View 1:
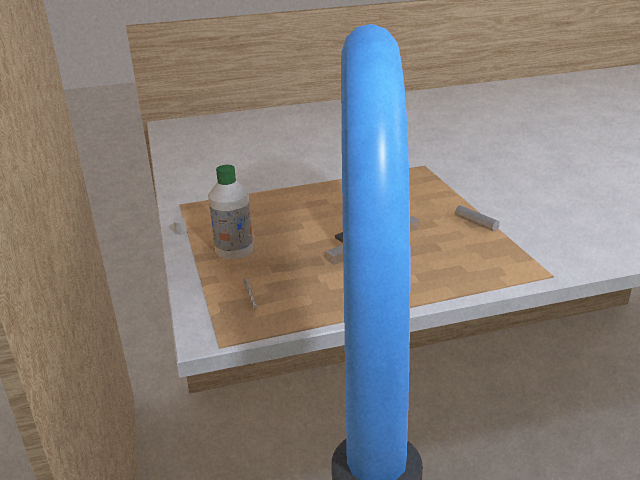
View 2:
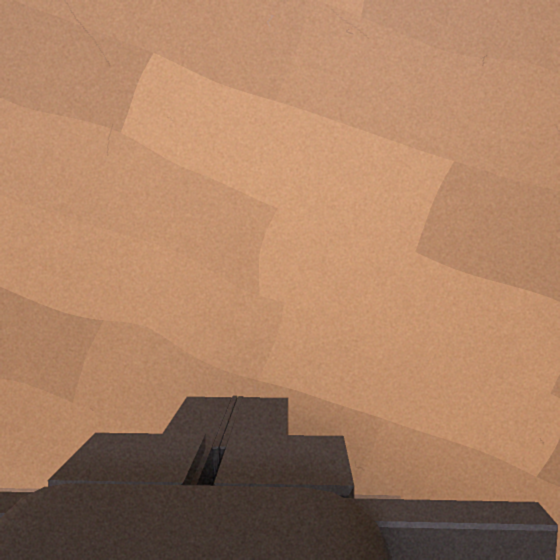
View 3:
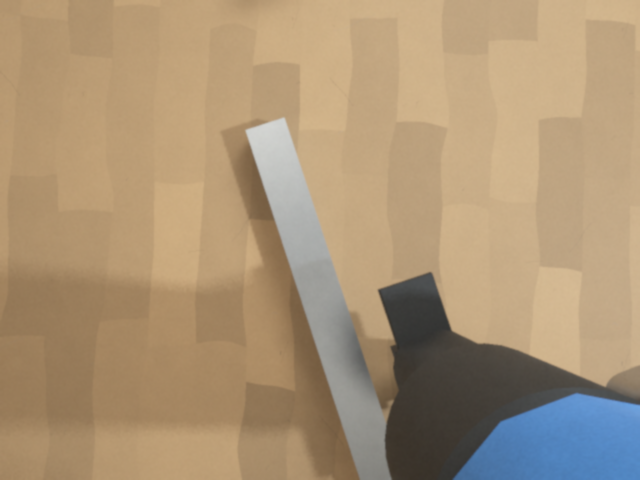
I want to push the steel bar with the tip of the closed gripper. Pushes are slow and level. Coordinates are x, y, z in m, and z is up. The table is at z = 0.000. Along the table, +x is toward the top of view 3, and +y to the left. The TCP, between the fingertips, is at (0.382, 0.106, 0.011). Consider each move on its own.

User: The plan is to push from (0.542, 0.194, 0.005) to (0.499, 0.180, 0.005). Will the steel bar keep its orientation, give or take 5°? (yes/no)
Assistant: yes

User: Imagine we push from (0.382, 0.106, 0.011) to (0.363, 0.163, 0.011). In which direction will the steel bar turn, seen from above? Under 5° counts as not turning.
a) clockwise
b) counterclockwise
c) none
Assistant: a

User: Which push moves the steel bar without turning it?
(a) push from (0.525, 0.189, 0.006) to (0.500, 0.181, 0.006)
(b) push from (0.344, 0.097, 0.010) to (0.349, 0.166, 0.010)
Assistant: (a)

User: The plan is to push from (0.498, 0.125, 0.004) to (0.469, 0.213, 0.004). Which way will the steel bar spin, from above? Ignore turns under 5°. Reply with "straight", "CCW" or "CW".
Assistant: CCW

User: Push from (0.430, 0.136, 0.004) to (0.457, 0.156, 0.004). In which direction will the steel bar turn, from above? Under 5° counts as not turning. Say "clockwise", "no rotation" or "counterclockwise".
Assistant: no rotation

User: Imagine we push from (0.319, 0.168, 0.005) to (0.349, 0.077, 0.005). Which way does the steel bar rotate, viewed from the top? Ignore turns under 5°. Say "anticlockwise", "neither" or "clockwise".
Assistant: anticlockwise

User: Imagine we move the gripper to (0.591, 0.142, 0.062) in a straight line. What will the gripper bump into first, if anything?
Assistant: Nothing

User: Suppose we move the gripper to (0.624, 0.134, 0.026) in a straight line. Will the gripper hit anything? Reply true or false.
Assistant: false

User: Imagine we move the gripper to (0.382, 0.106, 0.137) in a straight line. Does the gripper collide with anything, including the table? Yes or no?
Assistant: No
